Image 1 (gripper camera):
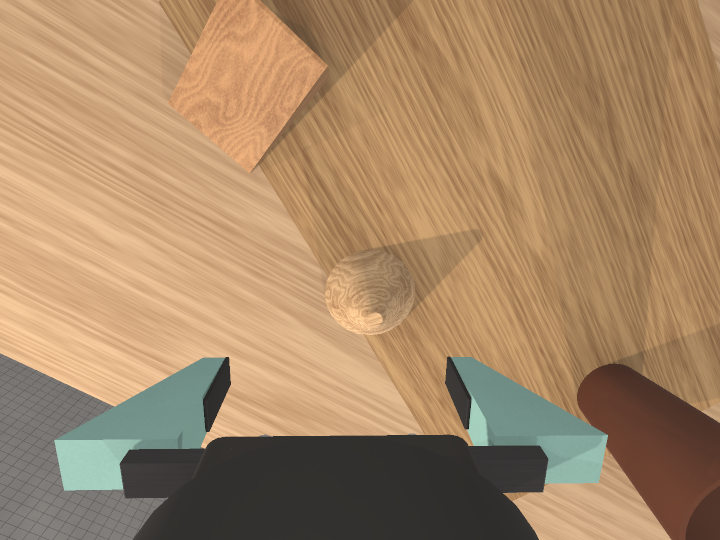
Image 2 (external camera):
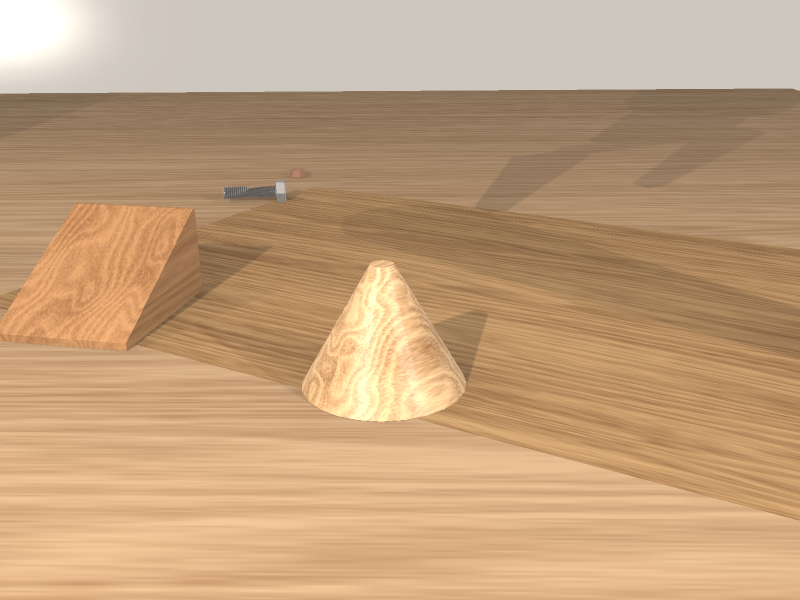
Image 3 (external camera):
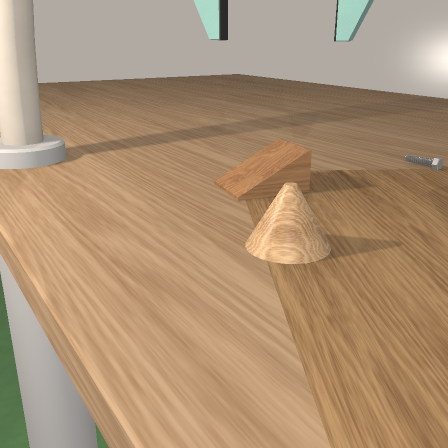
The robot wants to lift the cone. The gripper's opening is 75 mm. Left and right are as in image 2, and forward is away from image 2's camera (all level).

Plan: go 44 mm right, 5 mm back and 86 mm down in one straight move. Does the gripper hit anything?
No.
